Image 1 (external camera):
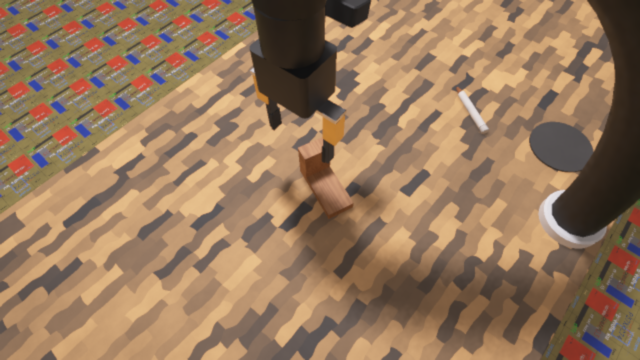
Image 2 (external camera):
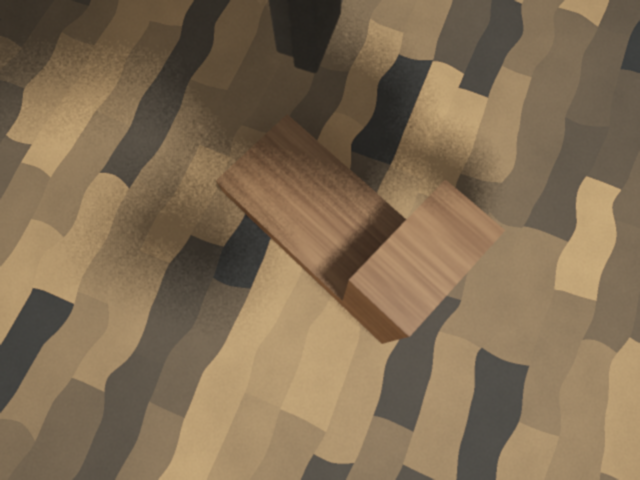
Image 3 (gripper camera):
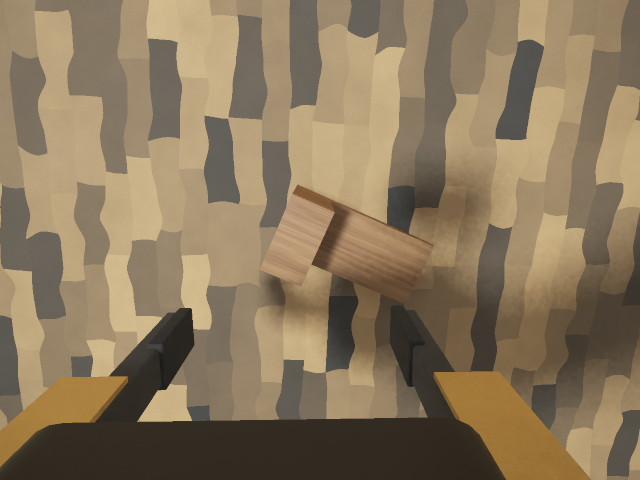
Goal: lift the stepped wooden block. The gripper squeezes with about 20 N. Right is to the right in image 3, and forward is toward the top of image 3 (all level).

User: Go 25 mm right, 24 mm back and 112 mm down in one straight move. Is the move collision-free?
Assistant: No.
